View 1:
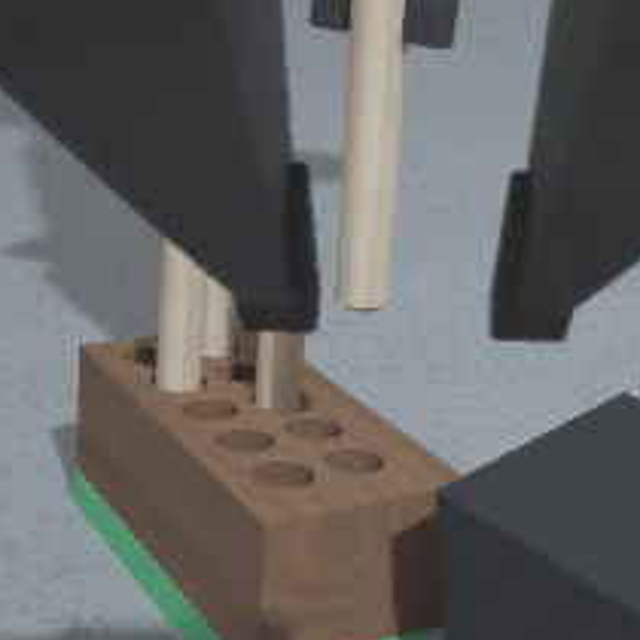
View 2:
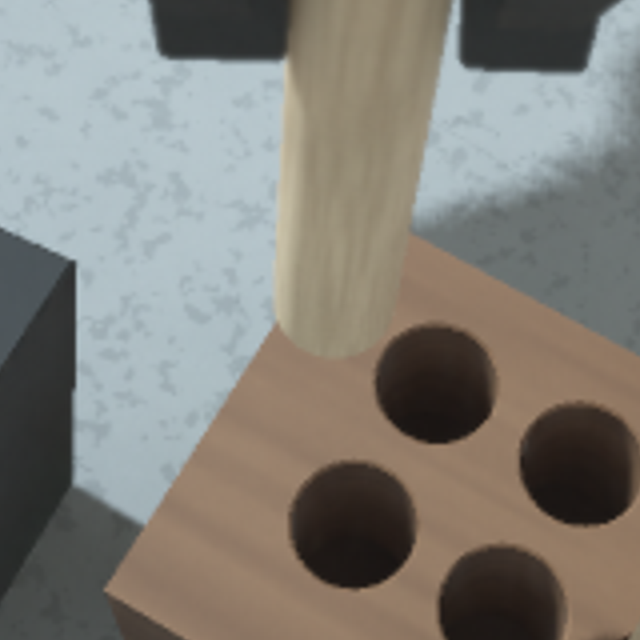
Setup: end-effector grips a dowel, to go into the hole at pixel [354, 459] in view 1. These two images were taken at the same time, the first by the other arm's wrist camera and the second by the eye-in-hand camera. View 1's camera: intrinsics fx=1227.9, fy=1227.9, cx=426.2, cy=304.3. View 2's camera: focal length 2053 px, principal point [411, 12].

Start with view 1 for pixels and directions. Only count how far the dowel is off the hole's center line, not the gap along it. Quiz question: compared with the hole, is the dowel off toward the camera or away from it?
Toward it
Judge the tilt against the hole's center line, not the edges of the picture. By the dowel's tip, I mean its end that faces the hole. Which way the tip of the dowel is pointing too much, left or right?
It points too much to the right.
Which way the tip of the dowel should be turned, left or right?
It should be turned to the left.
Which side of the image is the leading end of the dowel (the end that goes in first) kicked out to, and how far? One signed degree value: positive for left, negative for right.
-2.5°
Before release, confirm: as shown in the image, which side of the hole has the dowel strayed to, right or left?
Left
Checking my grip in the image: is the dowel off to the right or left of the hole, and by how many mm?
Left, 2.1 mm
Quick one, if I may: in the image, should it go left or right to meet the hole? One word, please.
right
